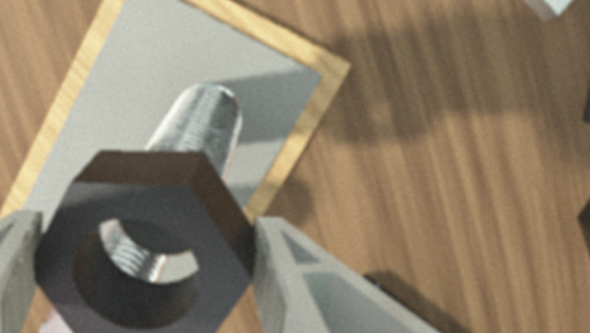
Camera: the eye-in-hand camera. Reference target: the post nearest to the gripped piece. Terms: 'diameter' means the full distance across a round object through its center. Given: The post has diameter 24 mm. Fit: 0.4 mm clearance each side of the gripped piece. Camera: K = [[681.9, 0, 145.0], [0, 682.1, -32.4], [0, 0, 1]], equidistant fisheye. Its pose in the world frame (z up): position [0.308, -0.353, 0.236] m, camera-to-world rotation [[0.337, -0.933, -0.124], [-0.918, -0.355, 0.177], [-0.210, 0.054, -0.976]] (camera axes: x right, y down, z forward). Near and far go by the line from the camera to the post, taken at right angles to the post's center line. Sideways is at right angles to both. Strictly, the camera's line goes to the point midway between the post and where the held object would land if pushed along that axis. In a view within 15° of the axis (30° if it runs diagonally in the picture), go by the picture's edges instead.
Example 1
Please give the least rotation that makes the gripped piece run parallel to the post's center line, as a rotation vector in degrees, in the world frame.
[0, 0, 0]

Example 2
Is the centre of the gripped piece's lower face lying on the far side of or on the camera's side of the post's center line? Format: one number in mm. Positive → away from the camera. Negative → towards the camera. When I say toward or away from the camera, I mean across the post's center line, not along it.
+0.9

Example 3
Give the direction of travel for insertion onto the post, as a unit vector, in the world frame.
[0.00, 0.00, -1.00]

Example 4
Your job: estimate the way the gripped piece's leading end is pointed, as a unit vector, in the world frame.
[0.00, 0.00, -1.00]

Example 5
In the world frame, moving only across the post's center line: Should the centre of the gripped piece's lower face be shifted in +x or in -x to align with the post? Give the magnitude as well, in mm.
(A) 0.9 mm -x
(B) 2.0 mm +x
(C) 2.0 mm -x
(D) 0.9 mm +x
D
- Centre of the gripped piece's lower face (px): (155, 233)
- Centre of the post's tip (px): (163, 213)
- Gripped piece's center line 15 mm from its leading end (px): (140, 264)
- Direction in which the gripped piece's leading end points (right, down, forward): [0.21, -0.05, 0.98]
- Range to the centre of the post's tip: 15.8 cm
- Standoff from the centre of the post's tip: 8.7 mm
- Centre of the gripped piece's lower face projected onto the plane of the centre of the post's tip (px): (163, 217)
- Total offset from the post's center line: 1.0 mm
